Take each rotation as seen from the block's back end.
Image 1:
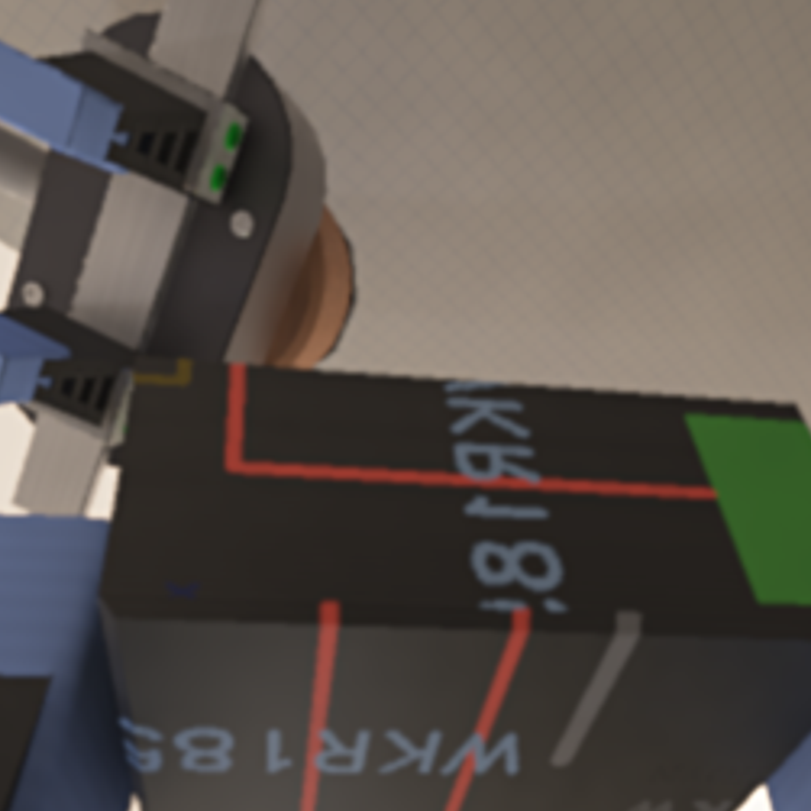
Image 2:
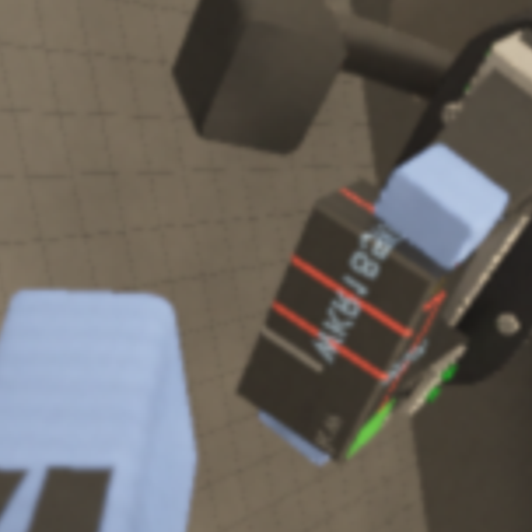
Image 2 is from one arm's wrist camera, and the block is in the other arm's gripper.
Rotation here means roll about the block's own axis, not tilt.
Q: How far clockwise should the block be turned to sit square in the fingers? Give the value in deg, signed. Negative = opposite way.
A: -6

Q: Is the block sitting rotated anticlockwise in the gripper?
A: No

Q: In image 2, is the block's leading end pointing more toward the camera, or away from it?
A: Toward
